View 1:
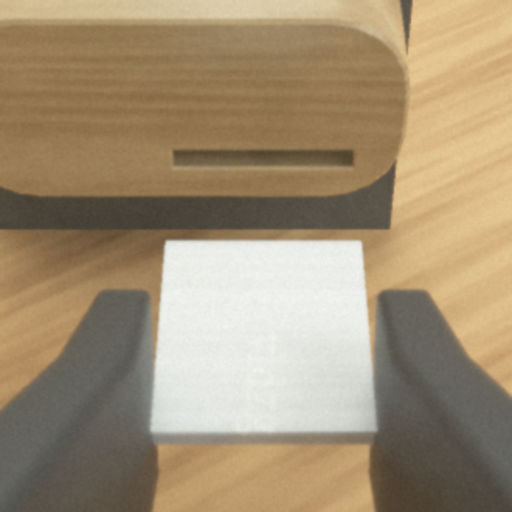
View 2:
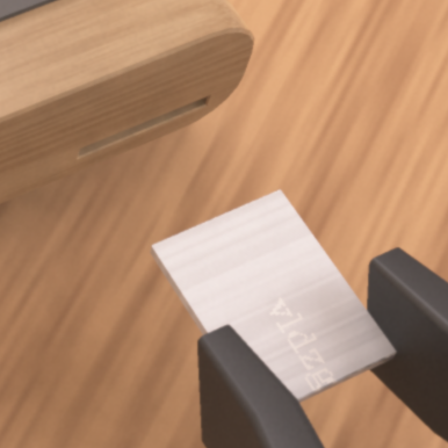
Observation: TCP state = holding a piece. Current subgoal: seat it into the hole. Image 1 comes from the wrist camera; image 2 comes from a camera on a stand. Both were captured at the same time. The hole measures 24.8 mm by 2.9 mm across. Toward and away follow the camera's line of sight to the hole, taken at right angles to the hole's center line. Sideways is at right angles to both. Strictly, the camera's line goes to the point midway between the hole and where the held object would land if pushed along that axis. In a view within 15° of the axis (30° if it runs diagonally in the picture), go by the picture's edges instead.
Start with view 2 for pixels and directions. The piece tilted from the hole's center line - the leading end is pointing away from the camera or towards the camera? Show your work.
Leading end at (215, 219)
30 mm back along its center line: (321, 376)
If it were straight, that would be at (319, 379)
The difference has a component of 1.6 px towards the camera
At about 1.51 px/mm, that's 1.6 / 1.51 = 1.1 mm
Its tail end leans asin(1.1 / 30) = 2° that way, so its leading end points away from the camera
So: away
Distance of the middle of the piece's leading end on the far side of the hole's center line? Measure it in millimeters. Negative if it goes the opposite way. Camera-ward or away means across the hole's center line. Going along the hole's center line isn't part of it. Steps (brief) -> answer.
View 2: leading end at (215, 219), hole at (144, 126)
View 1: leading end at (263, 246), hole at (263, 159)
Let g be the gap along the axis, d the offset away from view 2's camera, and s the offset to the right in view 2
s ≈ 1.4 mm
In view 2 it looks 18.5 mm out along the axis: 0.92 g + 0.4 d = 18.5
In view 1 it looks 10.6 mm out along the axis: 0.61 g + 0.72 d - 0.33 s = 10.6
Solving: g = 21.3 mm, d = -2.6 mm
So: -2.6
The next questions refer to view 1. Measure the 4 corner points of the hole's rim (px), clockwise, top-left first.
(172, 151), (354, 151), (353, 168), (173, 168)
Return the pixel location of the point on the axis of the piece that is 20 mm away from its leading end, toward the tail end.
(263, 360)
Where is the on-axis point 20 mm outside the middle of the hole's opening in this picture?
(263, 258)
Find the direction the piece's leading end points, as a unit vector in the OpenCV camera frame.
[0.00, -0.73, 0.68]
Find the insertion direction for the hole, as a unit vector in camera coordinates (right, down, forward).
[0.00, -0.76, 0.65]
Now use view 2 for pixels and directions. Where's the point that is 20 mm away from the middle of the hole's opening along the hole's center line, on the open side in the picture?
(206, 222)
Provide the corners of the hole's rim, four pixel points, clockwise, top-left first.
(80, 149), (209, 96), (206, 105), (78, 157)
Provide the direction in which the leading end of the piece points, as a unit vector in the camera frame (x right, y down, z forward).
[-0.43, -0.75, 0.50]
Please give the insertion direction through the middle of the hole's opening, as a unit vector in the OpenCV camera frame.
[-0.43, -0.77, 0.46]
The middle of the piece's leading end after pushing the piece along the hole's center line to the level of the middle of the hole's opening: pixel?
(147, 116)
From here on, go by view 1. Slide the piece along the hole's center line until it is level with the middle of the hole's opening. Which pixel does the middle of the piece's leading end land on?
(263, 139)
